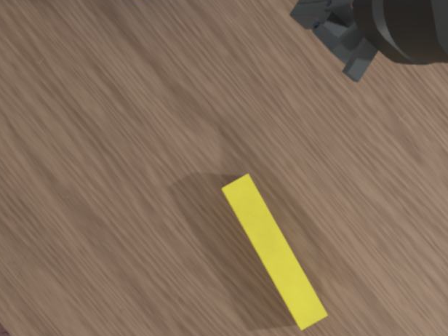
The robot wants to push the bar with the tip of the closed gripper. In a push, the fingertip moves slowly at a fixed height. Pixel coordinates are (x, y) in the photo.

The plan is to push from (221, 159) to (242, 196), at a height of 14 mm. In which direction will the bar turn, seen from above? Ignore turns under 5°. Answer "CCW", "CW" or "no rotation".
no rotation
